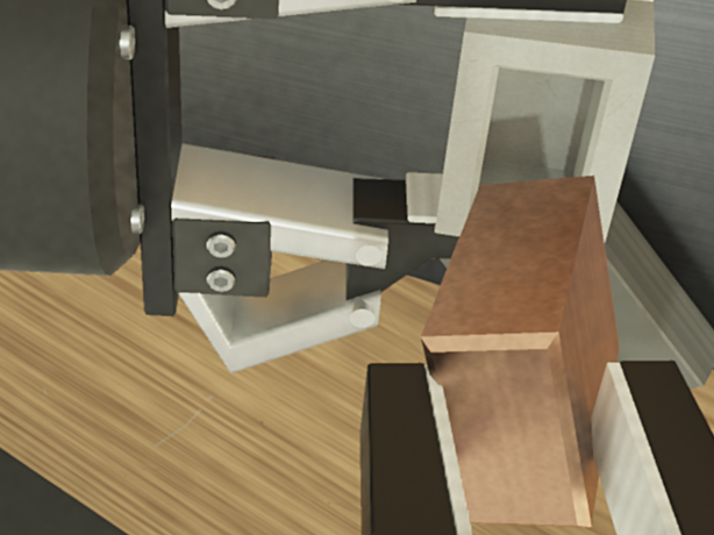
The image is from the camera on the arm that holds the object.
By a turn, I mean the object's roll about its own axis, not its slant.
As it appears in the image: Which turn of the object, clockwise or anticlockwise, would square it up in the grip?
clockwise
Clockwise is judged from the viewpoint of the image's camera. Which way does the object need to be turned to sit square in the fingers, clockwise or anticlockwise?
clockwise
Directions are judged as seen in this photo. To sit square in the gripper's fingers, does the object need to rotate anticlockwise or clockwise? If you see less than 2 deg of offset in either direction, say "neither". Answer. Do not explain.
clockwise
